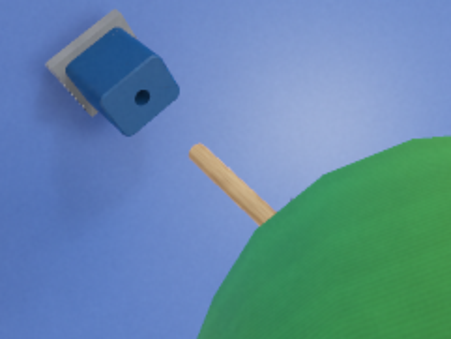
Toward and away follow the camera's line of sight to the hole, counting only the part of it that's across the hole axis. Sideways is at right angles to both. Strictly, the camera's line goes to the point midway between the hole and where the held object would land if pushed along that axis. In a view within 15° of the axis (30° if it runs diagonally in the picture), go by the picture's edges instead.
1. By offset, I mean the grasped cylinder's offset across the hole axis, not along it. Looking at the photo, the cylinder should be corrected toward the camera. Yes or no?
No
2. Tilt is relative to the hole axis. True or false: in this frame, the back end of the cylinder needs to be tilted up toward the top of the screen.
True
